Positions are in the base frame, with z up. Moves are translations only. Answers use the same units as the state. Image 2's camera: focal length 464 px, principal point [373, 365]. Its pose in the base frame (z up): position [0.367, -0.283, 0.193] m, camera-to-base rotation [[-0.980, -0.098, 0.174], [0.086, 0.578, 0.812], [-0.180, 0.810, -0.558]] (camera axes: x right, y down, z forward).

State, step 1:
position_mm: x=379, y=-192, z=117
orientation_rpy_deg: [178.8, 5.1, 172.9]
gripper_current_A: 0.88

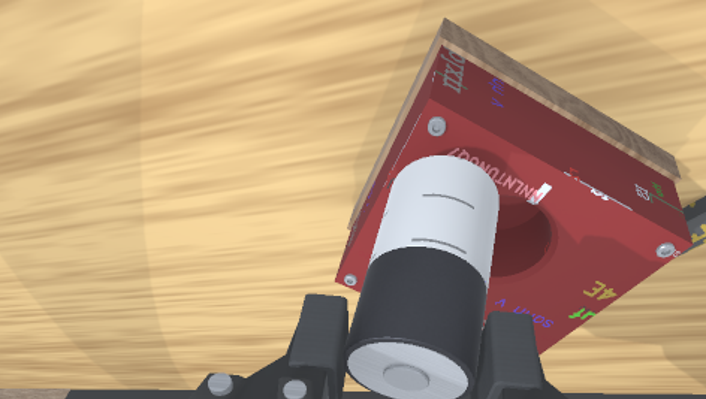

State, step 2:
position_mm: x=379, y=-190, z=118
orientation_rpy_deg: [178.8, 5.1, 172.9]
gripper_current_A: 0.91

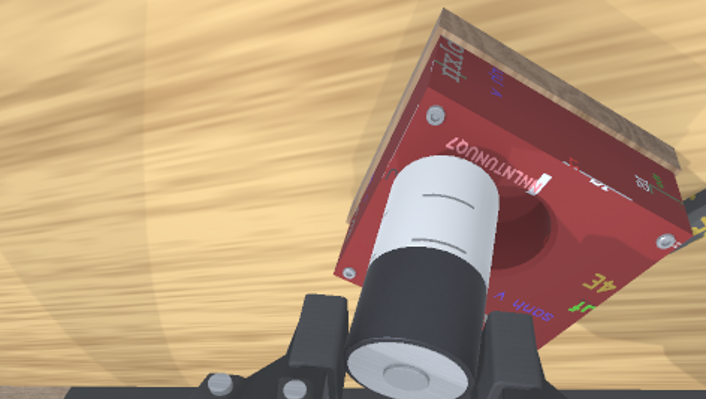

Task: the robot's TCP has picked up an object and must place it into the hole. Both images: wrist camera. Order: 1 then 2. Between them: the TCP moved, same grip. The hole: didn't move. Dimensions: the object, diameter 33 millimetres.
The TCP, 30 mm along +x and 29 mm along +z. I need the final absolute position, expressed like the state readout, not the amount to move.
x=409, y=-190, z=147
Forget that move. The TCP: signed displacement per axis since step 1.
x=0, y=2, z=1
